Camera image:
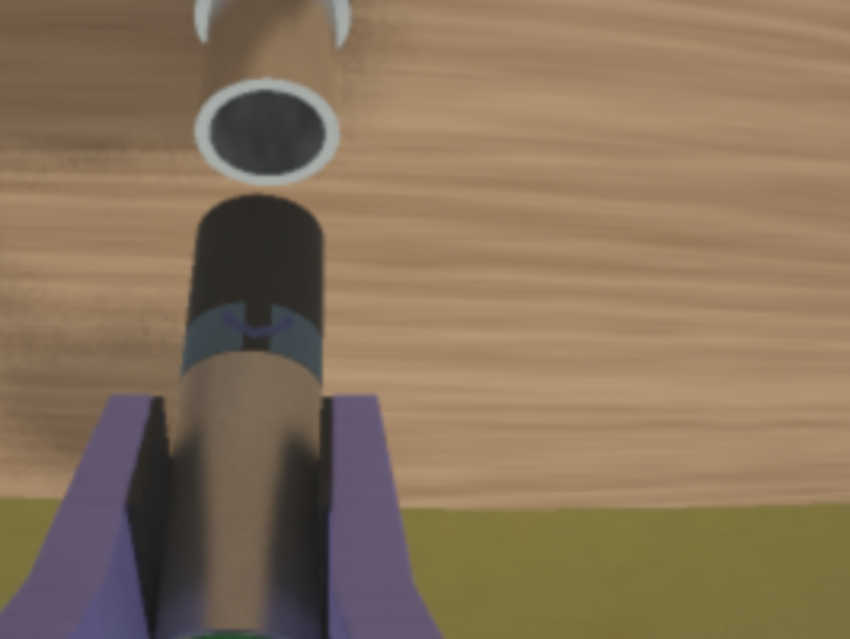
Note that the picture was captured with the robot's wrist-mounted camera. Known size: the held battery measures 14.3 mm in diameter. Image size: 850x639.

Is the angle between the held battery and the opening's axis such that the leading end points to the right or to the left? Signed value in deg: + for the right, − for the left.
1
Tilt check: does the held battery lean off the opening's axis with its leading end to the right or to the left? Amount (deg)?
Right, 1°
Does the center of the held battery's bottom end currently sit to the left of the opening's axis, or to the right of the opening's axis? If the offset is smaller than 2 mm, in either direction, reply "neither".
neither
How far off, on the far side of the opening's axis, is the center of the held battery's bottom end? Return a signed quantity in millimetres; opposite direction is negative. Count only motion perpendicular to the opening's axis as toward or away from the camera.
-2.7
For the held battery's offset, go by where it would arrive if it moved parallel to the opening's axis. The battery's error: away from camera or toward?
Toward the camera.
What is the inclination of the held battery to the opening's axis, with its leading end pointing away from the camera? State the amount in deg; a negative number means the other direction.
2
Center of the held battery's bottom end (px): x=260, y=237
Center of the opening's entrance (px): x=267, y=134
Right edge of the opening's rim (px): x=325, y=137
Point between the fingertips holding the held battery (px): x=247, y=473
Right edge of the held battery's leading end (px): x=324, y=240
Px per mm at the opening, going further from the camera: 5.8
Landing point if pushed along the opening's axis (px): x=265, y=118
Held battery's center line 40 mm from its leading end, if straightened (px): x=250, y=568
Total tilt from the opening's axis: 2°
